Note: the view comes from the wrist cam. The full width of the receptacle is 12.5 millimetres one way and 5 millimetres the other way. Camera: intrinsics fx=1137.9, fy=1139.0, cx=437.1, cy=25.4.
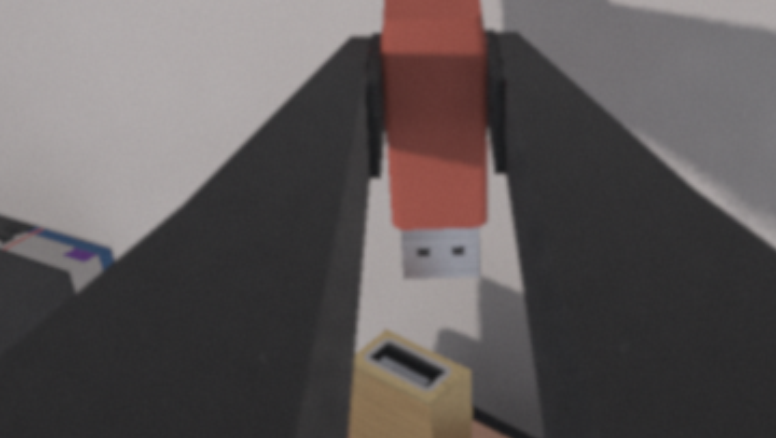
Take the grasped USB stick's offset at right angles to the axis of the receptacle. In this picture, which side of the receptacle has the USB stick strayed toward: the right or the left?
It has strayed toward the right.
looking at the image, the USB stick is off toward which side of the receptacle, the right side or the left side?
the right side
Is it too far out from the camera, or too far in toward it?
Too far in toward the camera, 1 mm.
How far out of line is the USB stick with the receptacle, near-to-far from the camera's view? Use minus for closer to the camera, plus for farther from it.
-1 mm
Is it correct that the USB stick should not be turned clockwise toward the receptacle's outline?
No
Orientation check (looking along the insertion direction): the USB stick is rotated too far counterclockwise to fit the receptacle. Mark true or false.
True
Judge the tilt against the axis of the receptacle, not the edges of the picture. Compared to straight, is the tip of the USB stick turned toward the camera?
No
